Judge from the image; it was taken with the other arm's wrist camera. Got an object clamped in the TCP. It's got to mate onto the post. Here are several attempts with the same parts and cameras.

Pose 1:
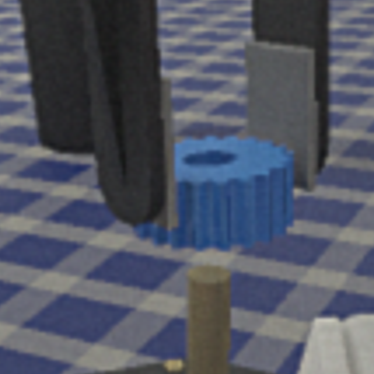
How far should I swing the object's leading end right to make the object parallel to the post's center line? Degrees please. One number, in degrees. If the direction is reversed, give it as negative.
-3.0
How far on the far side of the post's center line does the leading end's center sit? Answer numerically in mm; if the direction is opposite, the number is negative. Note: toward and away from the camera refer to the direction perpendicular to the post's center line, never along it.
-1.3
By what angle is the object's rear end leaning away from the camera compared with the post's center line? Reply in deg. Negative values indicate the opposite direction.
+1.7
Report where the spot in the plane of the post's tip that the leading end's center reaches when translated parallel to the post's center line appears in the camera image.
[212, 276]

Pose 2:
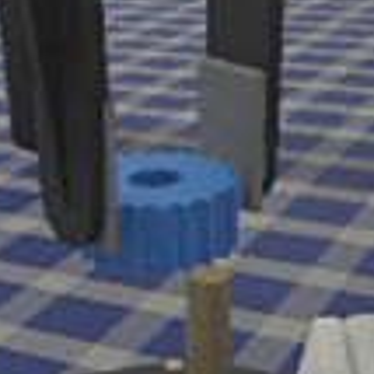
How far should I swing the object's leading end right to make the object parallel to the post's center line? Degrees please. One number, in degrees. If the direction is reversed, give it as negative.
-1.4
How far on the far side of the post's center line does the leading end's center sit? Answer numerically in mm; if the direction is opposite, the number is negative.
-6.1
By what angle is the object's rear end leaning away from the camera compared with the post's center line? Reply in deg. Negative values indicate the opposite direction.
-0.8
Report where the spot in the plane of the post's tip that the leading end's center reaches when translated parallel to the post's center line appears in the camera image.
[158, 285]

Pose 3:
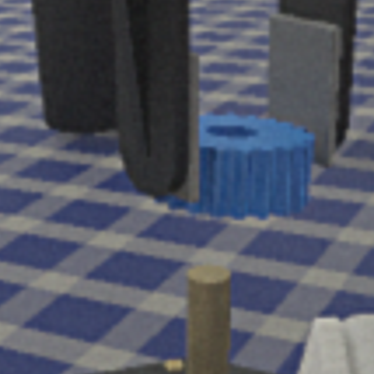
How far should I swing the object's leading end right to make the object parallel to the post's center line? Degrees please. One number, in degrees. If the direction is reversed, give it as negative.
+3.2
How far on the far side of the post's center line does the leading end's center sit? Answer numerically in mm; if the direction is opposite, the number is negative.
+2.2
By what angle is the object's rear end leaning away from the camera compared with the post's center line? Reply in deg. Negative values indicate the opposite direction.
+4.0
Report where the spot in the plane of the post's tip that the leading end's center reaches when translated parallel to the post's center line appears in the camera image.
[225, 269]

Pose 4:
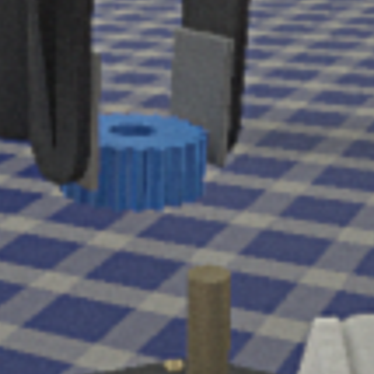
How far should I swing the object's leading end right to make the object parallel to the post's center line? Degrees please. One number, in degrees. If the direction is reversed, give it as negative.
+2.8
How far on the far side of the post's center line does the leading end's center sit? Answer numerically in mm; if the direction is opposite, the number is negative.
+21.3
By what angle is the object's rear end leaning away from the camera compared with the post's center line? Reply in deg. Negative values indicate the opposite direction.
+2.3
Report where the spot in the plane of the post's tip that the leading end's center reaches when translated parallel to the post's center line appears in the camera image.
[132, 235]

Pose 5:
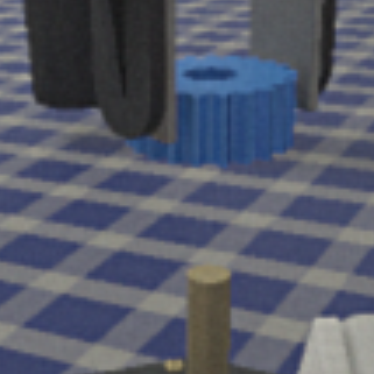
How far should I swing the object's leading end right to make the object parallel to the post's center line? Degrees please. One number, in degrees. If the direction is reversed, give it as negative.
0.0
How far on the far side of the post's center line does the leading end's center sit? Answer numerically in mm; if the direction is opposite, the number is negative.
0.0
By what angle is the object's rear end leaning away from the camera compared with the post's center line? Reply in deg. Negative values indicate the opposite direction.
0.0
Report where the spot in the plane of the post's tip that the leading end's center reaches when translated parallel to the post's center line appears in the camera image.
[209, 273]

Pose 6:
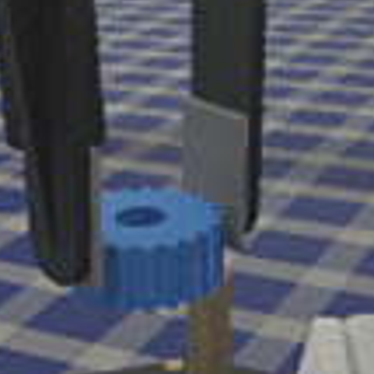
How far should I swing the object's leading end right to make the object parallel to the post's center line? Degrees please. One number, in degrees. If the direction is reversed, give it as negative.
-1.6
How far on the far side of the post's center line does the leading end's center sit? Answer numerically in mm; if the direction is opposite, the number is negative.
-3.7
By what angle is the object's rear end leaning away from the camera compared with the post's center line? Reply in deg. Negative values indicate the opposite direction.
-1.3
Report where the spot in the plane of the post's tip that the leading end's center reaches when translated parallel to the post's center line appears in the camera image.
[143, 280]

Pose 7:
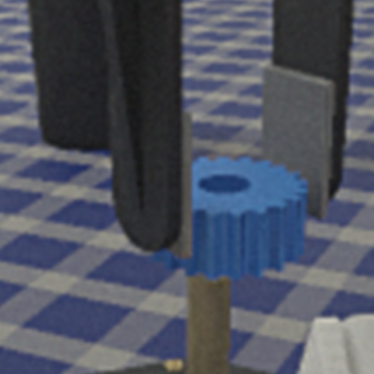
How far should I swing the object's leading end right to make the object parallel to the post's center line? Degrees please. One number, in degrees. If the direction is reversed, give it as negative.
-0.2
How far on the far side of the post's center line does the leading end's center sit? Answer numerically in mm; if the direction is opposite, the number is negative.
-0.2
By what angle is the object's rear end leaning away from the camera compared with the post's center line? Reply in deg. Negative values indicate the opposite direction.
-1.3
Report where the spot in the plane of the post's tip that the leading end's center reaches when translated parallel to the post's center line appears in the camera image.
[223, 274]

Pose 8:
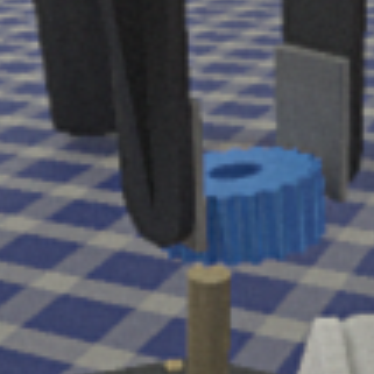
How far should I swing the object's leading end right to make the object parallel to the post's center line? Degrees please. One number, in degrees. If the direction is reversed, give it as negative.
-6.9
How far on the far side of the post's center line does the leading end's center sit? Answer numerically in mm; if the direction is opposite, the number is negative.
-7.6
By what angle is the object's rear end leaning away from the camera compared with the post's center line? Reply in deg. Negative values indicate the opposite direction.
+2.2
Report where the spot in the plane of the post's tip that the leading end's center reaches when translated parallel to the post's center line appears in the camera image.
[241, 289]
